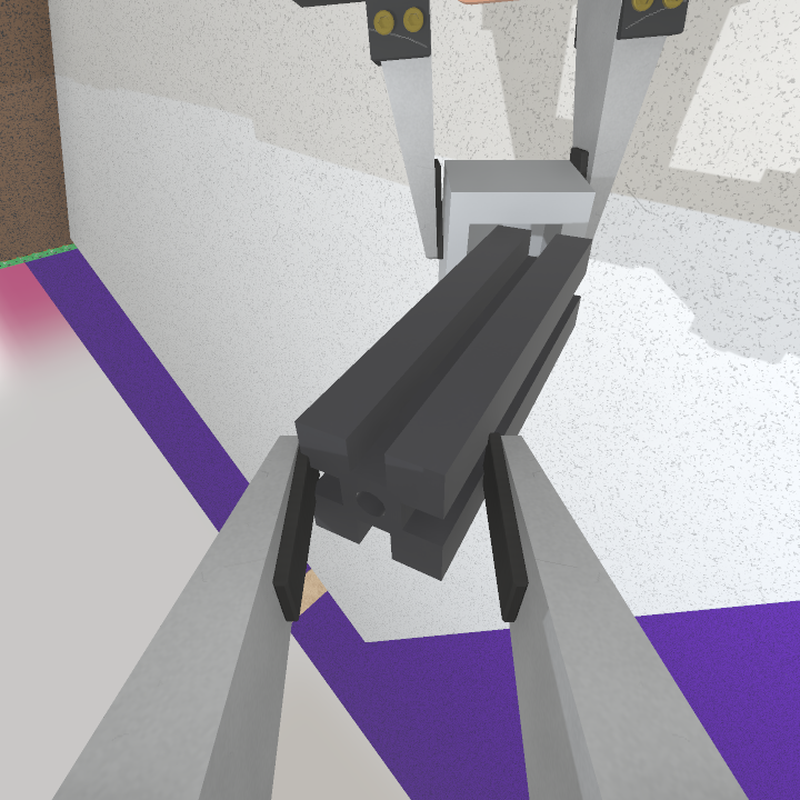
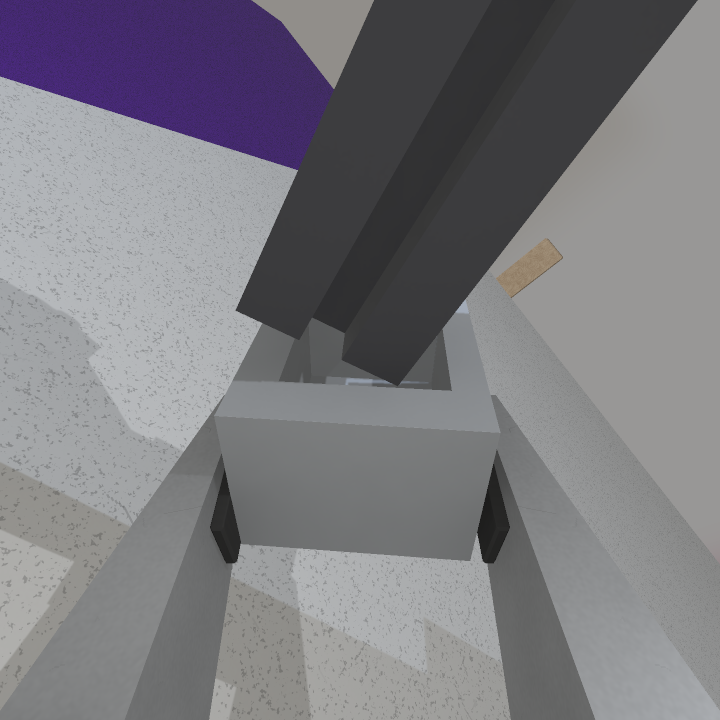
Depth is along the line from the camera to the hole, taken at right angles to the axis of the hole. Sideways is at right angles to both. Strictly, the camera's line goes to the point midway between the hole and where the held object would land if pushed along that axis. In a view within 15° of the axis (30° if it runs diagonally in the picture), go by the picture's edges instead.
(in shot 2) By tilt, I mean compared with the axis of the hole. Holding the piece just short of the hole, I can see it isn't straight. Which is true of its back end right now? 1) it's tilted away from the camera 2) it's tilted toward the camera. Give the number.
2

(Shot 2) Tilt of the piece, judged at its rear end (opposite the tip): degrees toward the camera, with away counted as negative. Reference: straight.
4°

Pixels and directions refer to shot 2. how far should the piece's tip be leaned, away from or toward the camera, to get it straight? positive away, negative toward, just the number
-4°

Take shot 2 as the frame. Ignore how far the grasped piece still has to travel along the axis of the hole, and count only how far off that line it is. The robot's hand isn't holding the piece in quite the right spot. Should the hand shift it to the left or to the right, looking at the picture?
It should shift it to the right.

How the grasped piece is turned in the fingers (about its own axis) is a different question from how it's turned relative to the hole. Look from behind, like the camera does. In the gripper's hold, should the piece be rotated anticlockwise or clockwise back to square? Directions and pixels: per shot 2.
It should be rotated clockwise by 2 degrees.

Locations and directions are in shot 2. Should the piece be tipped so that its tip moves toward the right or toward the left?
Its tip should move toward the right.

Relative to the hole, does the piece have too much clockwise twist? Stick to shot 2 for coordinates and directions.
No.

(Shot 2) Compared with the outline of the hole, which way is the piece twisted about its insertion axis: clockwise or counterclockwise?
It's twisted counterclockwise.

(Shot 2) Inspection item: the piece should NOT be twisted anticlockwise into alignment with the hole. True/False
True
